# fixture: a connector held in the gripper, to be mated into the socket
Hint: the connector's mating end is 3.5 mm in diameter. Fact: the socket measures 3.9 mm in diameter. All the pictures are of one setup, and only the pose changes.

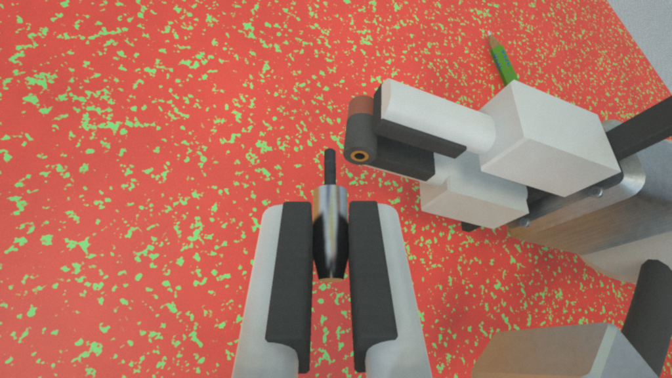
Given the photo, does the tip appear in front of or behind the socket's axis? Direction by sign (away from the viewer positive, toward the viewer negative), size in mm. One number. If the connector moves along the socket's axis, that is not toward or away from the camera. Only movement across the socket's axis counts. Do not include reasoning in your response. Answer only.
-13.4
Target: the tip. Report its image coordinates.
(329, 150)
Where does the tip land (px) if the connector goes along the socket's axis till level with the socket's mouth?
(332, 128)
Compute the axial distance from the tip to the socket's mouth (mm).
8.7 mm

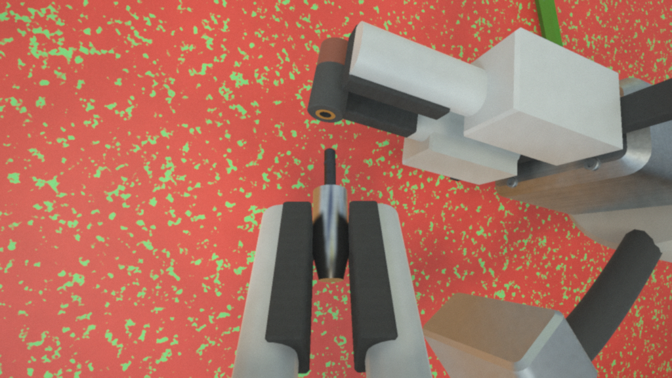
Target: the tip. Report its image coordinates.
(329, 150)
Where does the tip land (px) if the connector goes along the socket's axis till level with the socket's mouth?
(336, 116)
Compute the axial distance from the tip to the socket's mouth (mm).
11.4 mm

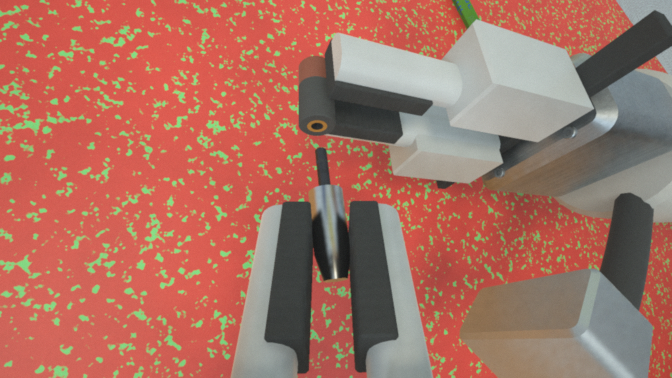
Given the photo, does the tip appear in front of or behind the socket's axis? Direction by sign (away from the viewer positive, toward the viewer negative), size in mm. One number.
-0.8
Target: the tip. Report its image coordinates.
(320, 149)
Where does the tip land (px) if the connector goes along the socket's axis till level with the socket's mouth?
(319, 124)
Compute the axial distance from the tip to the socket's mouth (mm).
9.0 mm

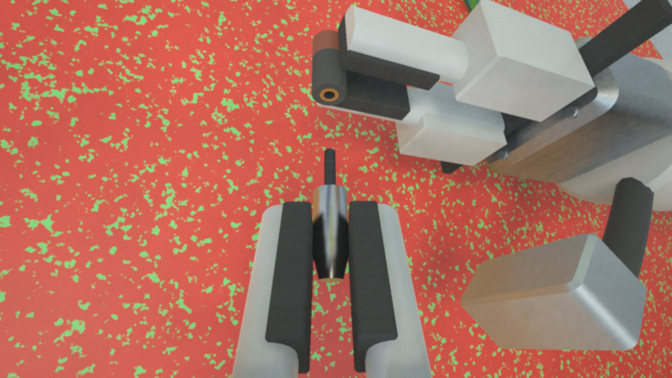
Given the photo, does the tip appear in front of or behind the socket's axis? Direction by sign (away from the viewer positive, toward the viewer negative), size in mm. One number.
0.0
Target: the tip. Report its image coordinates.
(329, 150)
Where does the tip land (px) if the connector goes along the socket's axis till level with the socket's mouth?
(329, 95)
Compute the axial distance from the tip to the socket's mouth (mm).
21.5 mm

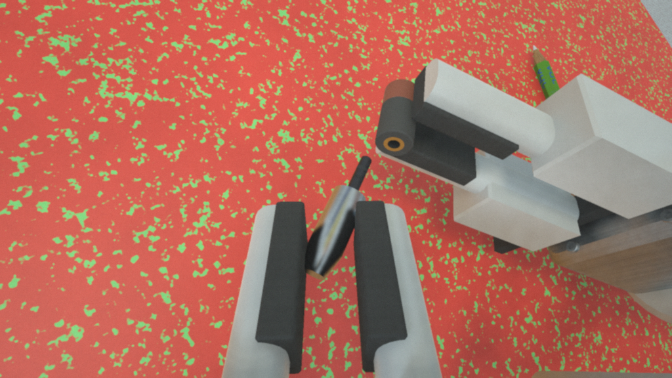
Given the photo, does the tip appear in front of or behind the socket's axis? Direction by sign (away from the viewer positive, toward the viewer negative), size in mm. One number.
2.2
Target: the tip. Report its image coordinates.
(367, 158)
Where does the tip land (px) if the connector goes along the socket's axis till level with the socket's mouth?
(369, 145)
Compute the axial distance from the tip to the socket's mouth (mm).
5.4 mm

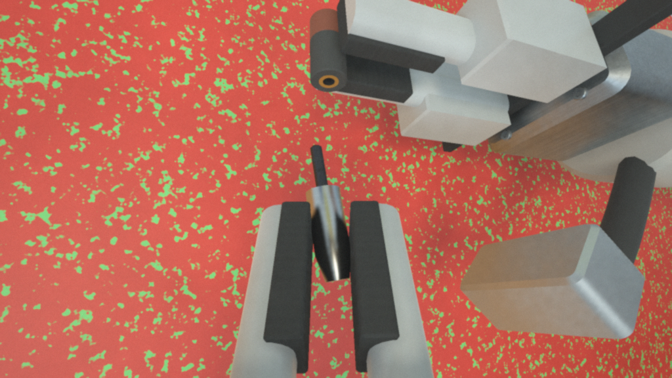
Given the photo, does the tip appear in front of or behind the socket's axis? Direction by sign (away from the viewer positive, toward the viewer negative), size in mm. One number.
0.7
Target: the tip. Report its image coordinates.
(315, 146)
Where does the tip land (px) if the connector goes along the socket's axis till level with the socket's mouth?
(314, 83)
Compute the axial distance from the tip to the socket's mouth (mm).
22.2 mm

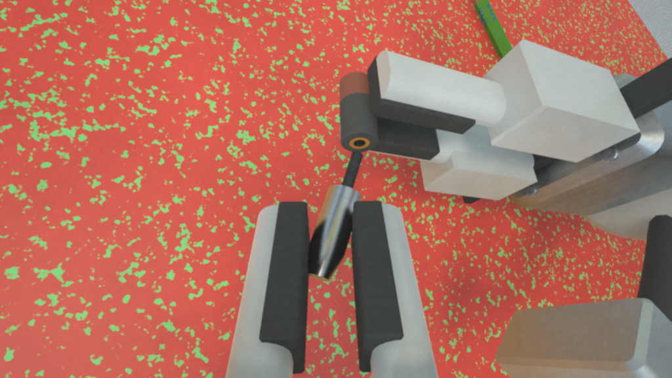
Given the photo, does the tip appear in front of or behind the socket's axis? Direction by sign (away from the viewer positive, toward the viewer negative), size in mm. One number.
-1.1
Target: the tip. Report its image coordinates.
(357, 153)
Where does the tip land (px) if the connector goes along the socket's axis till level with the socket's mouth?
(357, 141)
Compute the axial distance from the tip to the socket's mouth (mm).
4.2 mm
